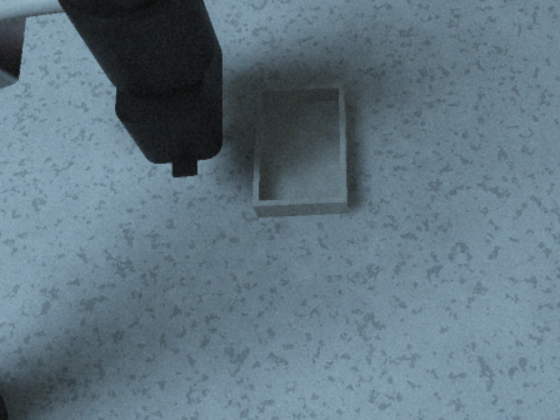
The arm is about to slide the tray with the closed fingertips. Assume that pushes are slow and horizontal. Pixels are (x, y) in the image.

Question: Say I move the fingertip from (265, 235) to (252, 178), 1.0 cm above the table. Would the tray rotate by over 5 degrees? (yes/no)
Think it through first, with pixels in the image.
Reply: In the image, it goes mostly up.
The center of mass is at (302, 151).
The push's line passes left of the center of mass.
Pushing up, left of the center of mass, turns it clockwise.
Answer: yes
